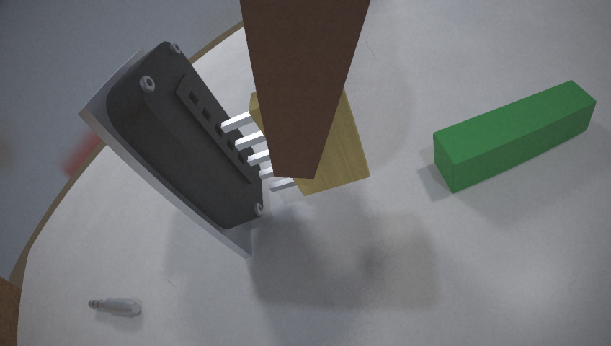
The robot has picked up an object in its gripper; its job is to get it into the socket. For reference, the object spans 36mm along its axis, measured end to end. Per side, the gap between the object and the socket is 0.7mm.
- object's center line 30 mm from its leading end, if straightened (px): x=334, y=124
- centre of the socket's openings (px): x=219, y=130
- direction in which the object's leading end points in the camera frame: [-0.93, 0.29, 0.22]
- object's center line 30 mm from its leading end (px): x=337, y=132
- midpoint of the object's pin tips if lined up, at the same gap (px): x=240, y=119
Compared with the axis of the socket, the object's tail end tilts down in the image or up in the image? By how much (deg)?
down, 5°
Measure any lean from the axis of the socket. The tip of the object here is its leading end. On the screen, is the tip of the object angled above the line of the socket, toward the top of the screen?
Yes
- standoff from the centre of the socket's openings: 9.2 mm
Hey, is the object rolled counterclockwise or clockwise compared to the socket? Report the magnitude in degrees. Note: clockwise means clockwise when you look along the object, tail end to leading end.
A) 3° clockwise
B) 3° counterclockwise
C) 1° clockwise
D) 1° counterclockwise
B
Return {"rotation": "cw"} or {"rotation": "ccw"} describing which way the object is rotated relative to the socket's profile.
{"rotation": "ccw"}
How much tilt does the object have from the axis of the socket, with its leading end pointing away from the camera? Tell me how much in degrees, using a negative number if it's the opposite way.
3
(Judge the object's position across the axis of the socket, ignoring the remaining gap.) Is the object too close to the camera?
Yes.
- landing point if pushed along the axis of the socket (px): x=226, y=172
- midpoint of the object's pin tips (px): x=249, y=161
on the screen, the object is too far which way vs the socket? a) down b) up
a
